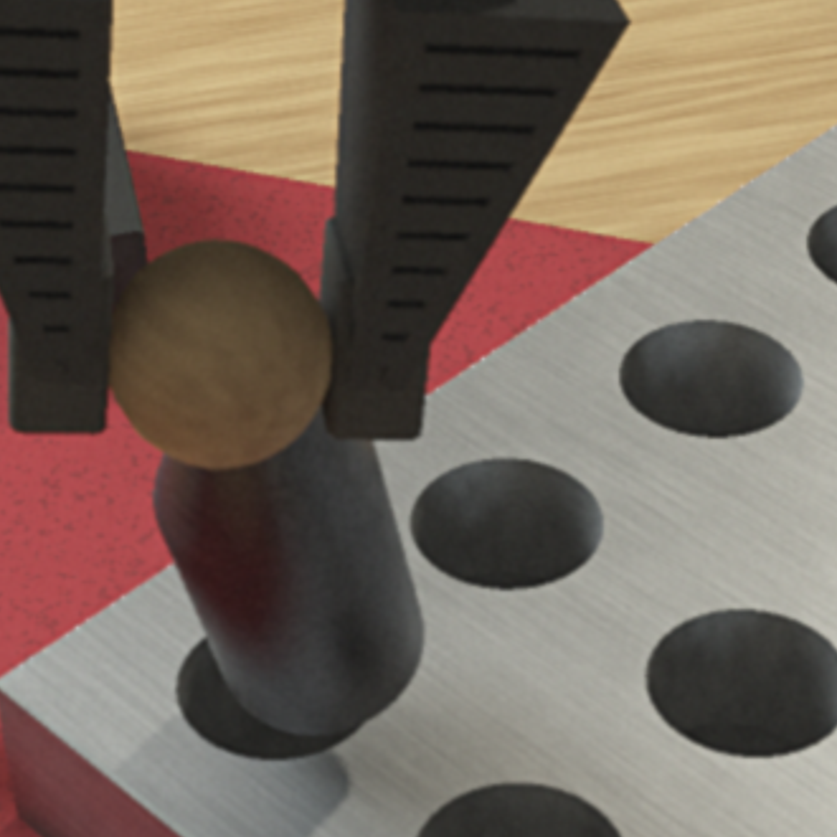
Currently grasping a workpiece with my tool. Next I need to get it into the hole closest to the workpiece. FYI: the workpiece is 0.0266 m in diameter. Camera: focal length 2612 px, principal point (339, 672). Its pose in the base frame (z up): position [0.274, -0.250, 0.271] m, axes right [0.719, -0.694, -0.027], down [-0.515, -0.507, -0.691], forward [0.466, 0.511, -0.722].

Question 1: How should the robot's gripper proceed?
Tilt the workpiece's back end 8° right and 17° farther from the camera, pivoting on its bottom. Move the workpiece 6.0 mm left and 3.0 mm farther from the camera. Then push it straight in.
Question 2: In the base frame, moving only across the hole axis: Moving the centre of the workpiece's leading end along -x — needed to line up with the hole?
yes
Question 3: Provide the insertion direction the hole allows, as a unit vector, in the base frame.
[0.00, 0.00, -1.00]
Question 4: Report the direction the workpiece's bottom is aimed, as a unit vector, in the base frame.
[0.30, 0.12, -0.95]
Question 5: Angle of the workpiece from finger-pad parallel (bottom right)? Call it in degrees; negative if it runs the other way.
16
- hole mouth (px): (278, 684)
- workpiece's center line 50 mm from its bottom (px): (249, 438)
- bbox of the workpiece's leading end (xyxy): [225, 555, 420, 732]
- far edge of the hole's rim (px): (274, 611)
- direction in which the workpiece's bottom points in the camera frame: [0.16, 0.44, 0.88]
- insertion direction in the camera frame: [0.03, 0.69, 0.72]
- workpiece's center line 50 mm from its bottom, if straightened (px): (308, 336)
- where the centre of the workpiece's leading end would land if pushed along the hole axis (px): (325, 698)
